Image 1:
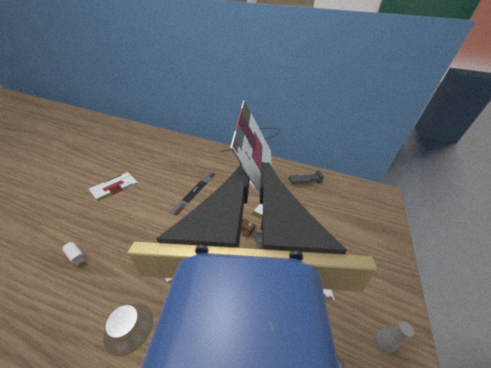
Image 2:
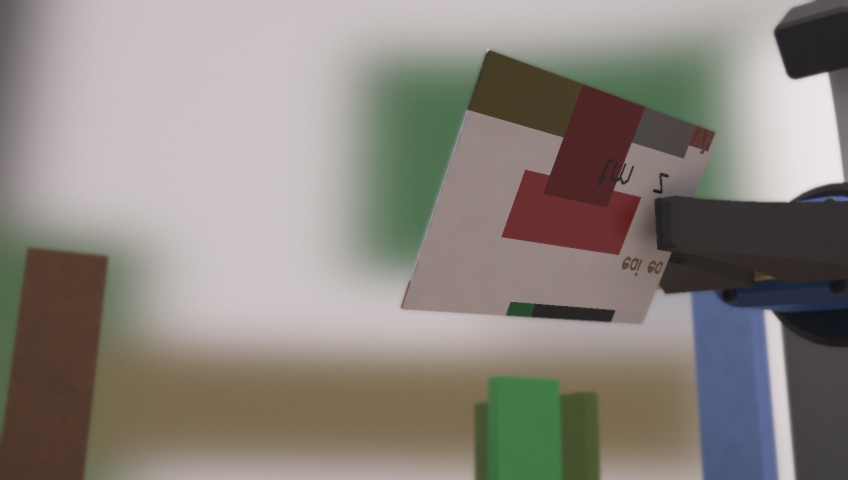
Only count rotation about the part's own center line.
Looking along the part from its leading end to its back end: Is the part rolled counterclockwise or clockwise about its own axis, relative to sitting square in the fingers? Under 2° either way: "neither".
Clockwise
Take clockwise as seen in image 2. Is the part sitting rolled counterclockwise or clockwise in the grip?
Clockwise
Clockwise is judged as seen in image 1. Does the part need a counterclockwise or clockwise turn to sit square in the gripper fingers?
Clockwise
